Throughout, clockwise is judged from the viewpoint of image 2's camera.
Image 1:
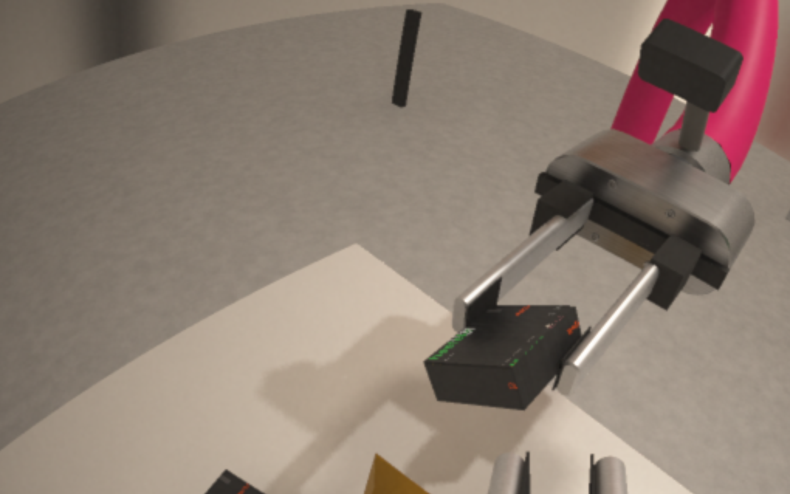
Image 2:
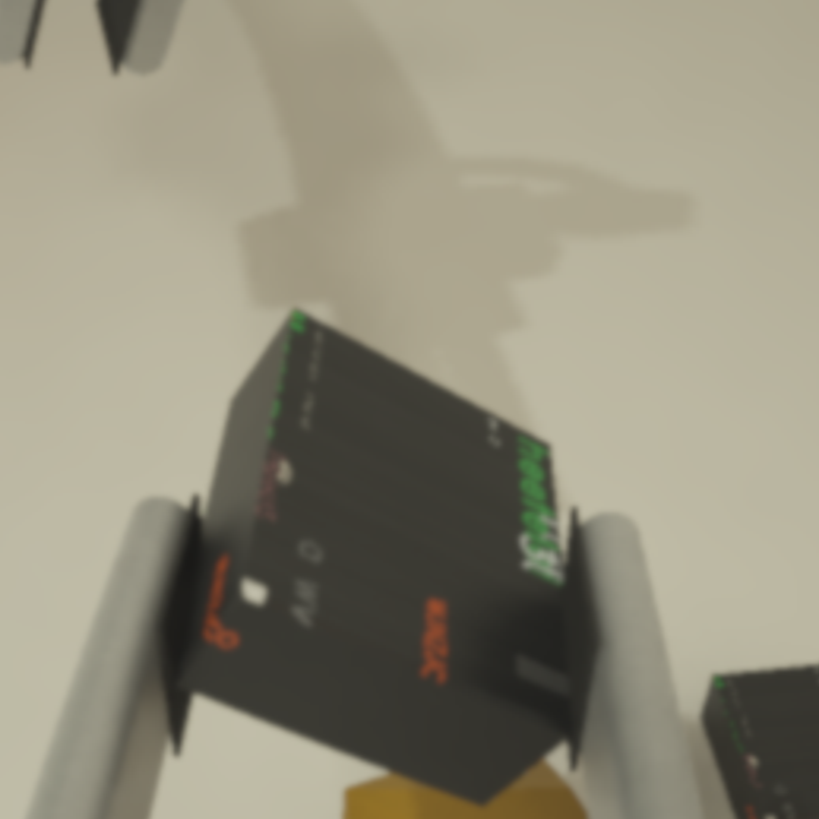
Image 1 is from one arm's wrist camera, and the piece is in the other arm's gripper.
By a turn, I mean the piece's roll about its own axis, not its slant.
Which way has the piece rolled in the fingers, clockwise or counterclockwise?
Clockwise

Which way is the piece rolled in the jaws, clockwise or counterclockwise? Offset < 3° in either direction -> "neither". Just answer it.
Clockwise
